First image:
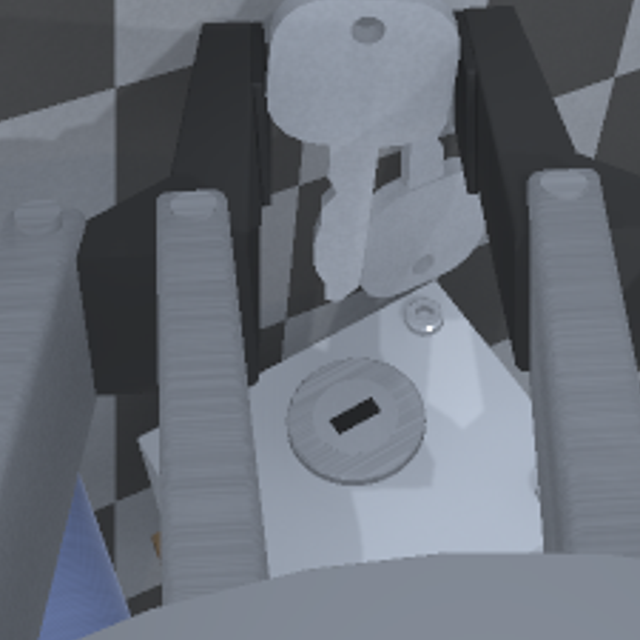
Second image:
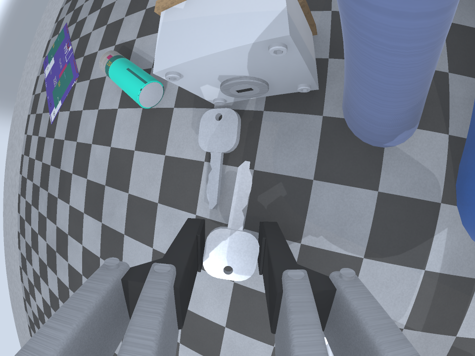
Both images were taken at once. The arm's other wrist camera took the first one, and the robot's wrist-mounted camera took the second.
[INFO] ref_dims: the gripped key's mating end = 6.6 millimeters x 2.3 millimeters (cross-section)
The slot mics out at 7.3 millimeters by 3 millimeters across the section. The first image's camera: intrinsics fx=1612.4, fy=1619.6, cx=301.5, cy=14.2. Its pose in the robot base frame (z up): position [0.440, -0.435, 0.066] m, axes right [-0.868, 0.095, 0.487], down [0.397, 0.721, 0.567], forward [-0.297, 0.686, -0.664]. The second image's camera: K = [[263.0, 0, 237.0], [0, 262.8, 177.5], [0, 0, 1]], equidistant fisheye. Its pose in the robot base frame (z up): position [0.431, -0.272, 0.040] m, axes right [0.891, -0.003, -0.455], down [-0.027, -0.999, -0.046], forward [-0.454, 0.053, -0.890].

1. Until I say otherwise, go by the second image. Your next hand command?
Tilt the gripped key's tail end 10° right and 6° to the near side, pivoting on its tip. Roll it 28° counterclockwise, as seen from its tail end. Move the gripped key 0.9 mm left. Then guide it straight in.
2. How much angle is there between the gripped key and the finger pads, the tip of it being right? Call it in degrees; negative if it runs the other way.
7
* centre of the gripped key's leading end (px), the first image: [332, 294]
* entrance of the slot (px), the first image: [355, 415]
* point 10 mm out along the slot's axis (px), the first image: [350, 376]
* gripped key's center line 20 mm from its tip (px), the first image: [346, 183]
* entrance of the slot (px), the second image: [244, 90]
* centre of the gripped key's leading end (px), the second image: [247, 161]
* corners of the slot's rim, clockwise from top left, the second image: [235, 90], [251, 87], [254, 90], [238, 92]
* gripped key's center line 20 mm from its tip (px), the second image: [238, 210]
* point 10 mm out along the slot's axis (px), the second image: [244, 112]
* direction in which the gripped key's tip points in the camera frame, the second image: [0.17, -0.98, -0.05]
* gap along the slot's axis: 30.1 mm
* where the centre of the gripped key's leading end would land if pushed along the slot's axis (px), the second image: [246, 89]
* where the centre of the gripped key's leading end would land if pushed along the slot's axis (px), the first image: [349, 419]
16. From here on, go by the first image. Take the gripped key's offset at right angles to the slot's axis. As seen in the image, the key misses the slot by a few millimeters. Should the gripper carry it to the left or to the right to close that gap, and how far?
To the right, 0.9 mm
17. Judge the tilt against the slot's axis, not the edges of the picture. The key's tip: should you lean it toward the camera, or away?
away
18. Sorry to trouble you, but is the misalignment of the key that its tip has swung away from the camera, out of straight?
No
